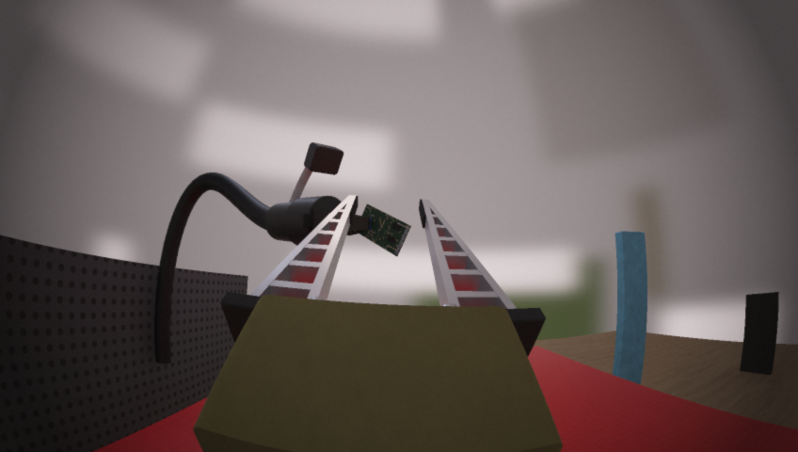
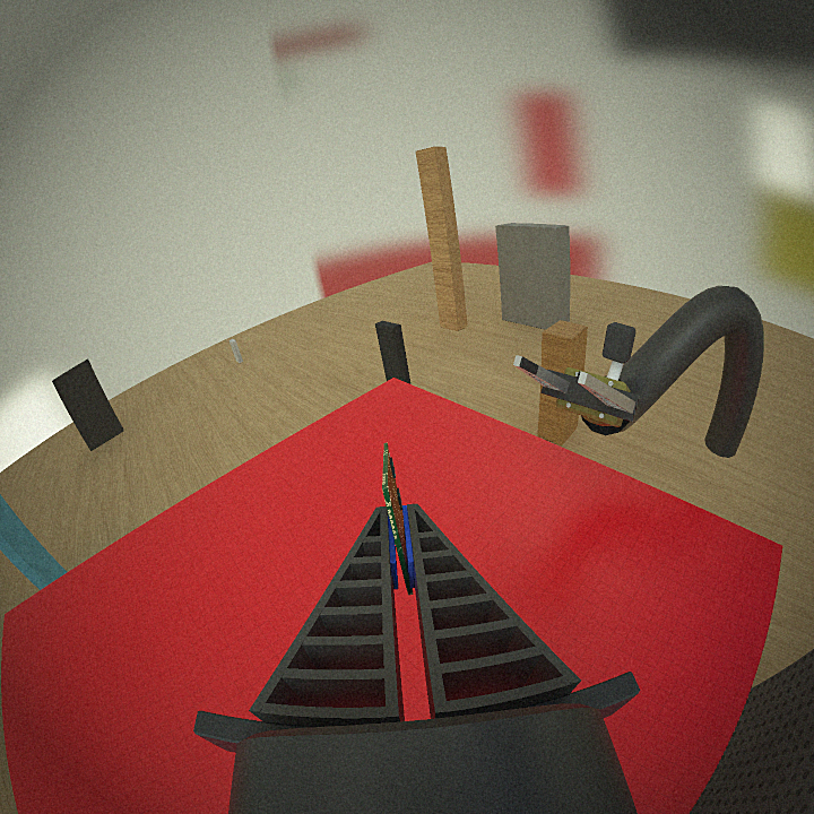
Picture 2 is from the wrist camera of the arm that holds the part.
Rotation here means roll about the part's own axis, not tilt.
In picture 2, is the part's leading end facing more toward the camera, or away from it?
Away

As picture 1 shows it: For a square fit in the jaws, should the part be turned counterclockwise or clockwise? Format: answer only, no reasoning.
Counterclockwise
